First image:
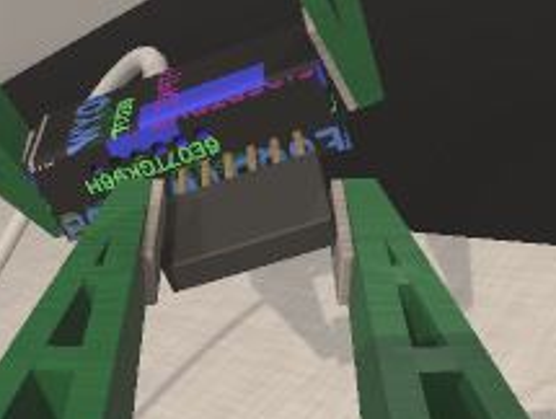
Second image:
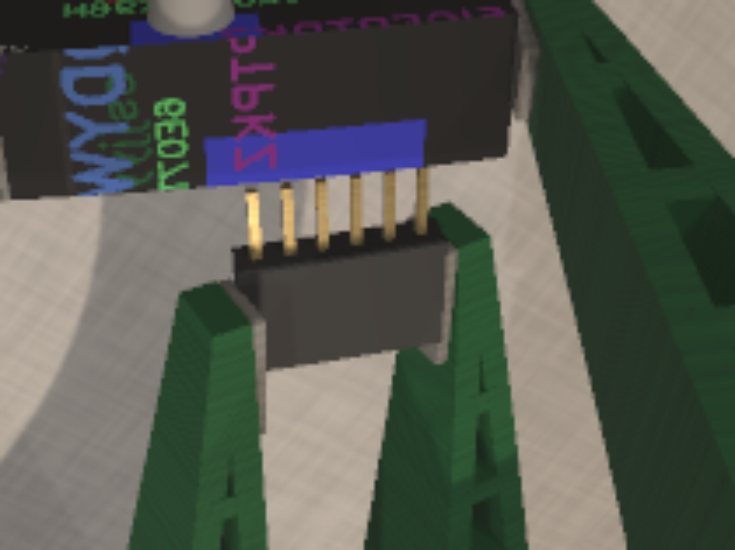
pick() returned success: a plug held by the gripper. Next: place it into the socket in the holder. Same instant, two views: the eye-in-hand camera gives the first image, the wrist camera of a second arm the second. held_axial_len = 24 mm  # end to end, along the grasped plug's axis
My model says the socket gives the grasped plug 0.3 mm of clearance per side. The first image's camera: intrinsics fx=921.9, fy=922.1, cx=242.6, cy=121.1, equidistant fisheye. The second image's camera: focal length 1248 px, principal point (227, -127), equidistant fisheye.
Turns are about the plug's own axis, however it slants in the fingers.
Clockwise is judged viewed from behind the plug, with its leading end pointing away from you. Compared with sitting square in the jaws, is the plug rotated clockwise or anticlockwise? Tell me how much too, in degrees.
Anticlockwise, 19°
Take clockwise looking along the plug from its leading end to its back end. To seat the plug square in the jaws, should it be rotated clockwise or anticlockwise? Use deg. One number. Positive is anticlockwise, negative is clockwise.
19
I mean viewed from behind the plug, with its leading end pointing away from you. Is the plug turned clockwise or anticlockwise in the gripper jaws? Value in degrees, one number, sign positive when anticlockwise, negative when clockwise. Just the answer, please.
19
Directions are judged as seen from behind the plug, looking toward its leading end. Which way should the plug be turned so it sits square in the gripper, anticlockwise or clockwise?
Clockwise
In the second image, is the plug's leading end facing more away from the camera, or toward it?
Toward
